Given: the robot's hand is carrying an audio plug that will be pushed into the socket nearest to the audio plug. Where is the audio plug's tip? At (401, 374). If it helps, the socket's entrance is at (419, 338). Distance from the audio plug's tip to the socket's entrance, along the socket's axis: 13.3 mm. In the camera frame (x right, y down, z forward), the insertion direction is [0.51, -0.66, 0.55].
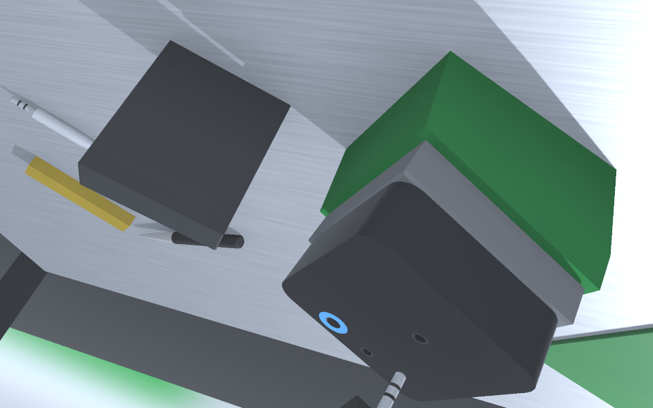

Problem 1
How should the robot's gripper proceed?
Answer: It's lined up and straight, so slide it straight in.
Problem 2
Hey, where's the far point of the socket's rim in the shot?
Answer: (418, 340)
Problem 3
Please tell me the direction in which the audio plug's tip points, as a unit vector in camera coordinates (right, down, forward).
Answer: [0.51, -0.66, 0.55]
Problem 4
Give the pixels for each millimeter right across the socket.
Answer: 3.3
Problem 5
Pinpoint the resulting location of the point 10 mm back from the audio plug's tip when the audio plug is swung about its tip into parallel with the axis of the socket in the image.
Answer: (386, 403)
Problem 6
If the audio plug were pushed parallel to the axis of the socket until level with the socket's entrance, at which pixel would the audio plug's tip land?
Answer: (419, 338)
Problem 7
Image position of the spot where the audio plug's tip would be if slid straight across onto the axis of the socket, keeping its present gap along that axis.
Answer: (401, 374)
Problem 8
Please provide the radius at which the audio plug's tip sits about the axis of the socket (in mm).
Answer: 0 mm
